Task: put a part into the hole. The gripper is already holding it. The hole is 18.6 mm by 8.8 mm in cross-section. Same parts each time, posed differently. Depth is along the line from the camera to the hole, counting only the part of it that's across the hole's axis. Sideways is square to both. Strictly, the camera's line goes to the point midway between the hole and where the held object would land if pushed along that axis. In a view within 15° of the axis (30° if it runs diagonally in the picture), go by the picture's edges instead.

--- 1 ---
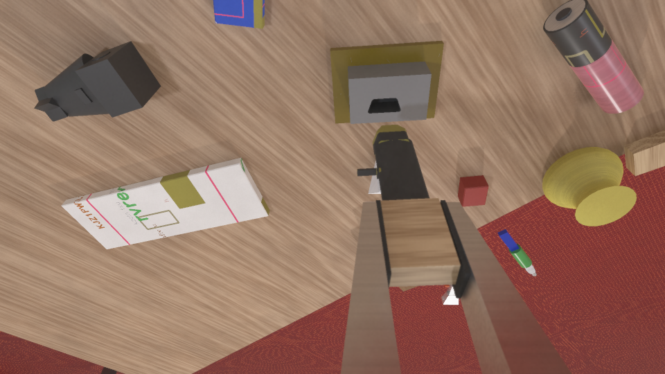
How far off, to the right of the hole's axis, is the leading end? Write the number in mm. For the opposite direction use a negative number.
0

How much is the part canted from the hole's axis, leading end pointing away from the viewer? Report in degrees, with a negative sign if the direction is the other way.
0

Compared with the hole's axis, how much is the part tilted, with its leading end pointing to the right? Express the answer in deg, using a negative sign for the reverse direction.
0

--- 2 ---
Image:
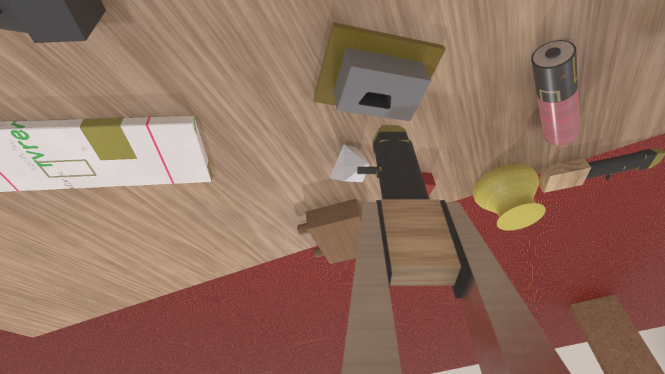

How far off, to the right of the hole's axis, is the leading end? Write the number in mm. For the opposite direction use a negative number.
+2

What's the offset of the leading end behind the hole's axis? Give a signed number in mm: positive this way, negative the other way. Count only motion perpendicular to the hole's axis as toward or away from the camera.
+4

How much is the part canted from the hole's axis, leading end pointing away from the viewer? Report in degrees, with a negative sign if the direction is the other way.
+11

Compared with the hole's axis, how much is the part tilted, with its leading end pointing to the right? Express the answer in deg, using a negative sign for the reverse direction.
+2

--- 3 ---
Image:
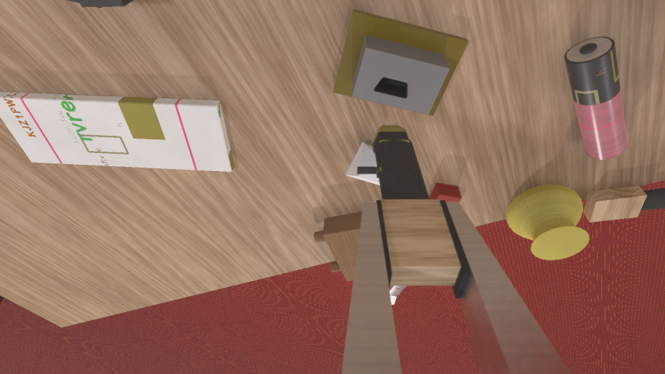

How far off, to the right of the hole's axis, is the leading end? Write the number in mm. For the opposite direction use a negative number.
-4

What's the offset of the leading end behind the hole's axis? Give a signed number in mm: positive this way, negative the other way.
+12

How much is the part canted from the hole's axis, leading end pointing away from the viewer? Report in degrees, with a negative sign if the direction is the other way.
+1

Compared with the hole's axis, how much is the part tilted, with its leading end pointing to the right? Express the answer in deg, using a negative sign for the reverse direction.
-4

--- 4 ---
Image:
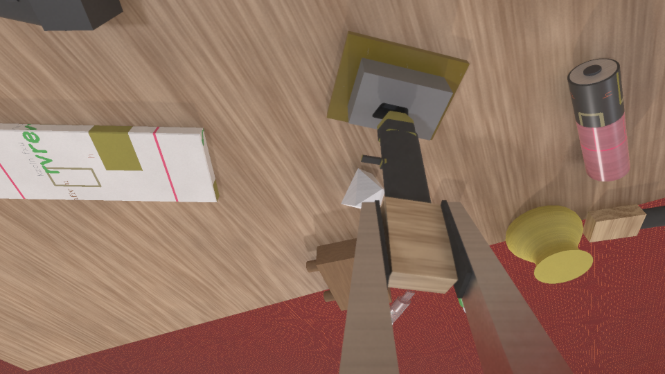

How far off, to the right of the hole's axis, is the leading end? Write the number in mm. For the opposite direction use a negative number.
+1

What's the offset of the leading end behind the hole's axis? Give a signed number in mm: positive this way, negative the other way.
+2

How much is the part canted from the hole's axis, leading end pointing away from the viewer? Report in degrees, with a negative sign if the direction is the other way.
-6

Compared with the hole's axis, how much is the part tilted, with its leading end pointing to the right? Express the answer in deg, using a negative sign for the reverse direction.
+4

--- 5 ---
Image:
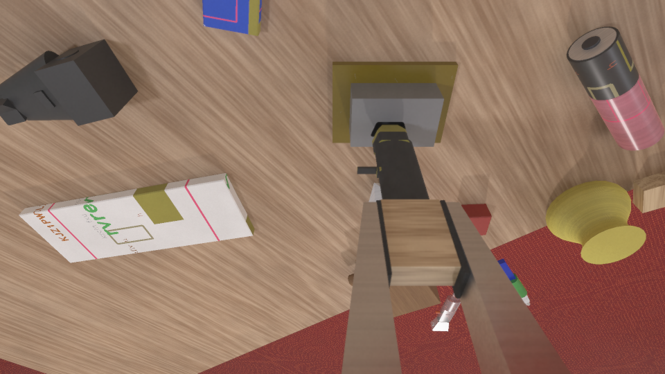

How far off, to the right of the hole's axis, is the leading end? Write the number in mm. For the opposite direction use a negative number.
0

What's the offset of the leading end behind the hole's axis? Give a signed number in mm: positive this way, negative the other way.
0

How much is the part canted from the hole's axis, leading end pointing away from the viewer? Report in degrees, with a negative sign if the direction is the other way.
0

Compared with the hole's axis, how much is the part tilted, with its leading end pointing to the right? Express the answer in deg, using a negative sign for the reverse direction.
0

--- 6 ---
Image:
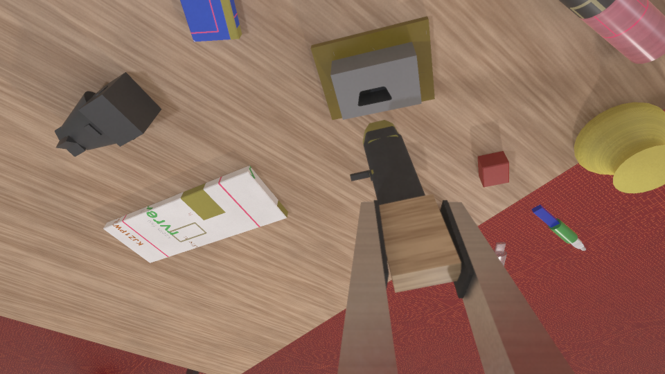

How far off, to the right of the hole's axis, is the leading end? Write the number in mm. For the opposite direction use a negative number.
0

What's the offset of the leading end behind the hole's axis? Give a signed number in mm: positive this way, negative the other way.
+5

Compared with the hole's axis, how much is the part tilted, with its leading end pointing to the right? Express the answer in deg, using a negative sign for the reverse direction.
-7

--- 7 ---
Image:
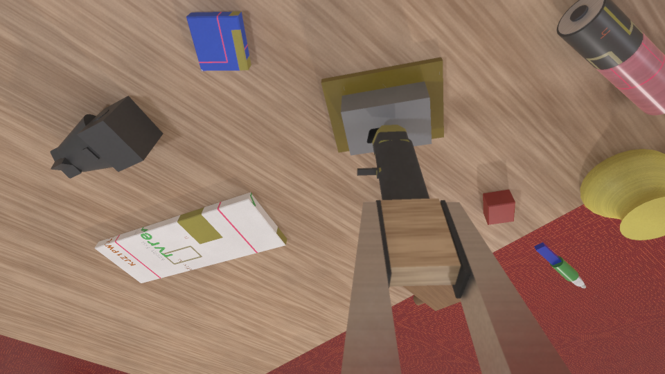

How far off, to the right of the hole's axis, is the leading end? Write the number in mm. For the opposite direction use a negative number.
+3

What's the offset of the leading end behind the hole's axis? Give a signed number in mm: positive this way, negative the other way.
-5

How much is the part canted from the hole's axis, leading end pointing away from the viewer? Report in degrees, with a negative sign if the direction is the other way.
0

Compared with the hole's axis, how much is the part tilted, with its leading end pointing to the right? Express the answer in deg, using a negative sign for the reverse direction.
-3

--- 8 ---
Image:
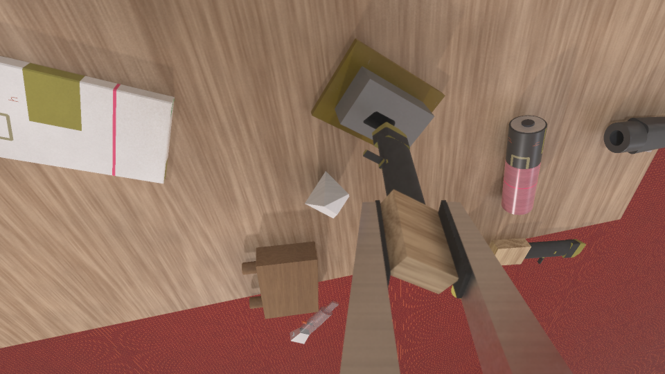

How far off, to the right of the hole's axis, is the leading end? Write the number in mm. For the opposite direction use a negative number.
+2

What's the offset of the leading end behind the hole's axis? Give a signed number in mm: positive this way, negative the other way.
0

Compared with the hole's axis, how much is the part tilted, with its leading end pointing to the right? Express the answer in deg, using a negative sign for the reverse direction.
+9
